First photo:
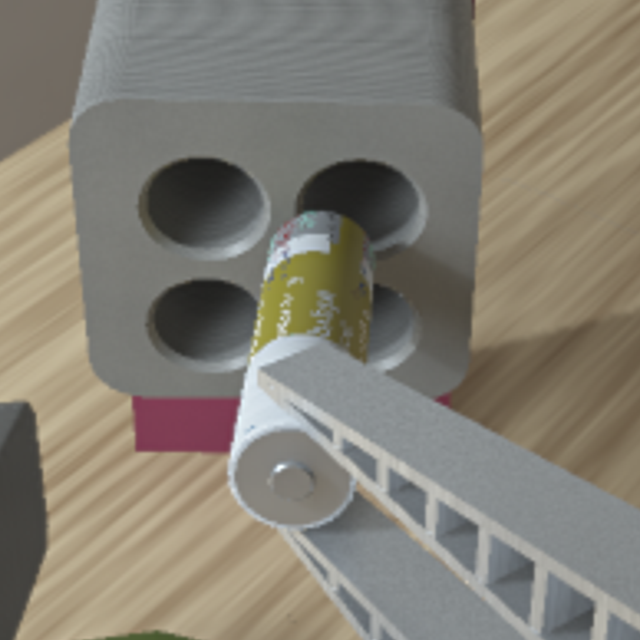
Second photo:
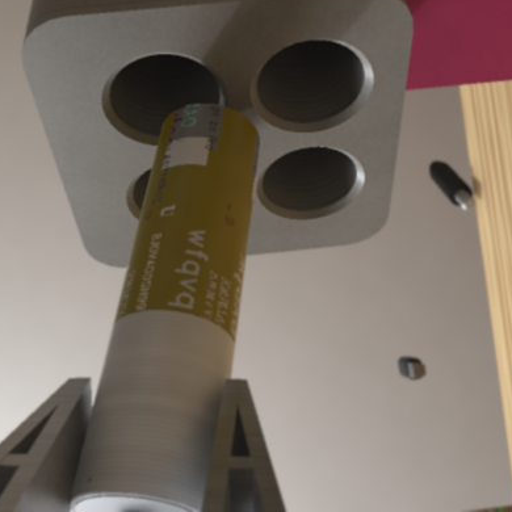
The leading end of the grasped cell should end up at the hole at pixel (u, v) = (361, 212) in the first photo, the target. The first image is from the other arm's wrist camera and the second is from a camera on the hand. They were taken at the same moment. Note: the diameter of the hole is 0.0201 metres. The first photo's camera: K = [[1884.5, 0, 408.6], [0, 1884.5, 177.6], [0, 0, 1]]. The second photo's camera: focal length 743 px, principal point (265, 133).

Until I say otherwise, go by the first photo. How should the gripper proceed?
Tilt the grasped cell's tail end 3 degrees right and 11 degrees away from the camera, pivoting on its tip. Move the grasped cell 6.5 mm right and 7.6 mm toward the camera. Then slide it straight in.
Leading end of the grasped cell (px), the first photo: (322, 258)
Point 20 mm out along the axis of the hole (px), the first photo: (360, 288)
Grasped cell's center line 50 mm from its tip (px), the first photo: (300, 419)
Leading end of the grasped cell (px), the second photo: (211, 136)
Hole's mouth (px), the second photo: (165, 102)
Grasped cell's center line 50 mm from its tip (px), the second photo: (162, 401)
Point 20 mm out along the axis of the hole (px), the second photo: (166, 184)
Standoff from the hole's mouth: 3.4 mm
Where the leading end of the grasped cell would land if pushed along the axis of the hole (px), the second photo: (210, 124)
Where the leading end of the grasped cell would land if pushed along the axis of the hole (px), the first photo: (322, 245)
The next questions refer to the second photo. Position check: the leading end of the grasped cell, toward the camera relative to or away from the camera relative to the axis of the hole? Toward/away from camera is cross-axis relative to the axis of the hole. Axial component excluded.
Away
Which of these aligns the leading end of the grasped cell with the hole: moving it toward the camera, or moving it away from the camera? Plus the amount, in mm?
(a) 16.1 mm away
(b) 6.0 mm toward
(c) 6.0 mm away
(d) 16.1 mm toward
b
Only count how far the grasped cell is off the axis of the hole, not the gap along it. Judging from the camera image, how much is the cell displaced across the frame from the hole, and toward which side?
8.0 mm toward the right
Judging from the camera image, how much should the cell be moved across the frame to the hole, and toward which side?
8.0 mm toward the left
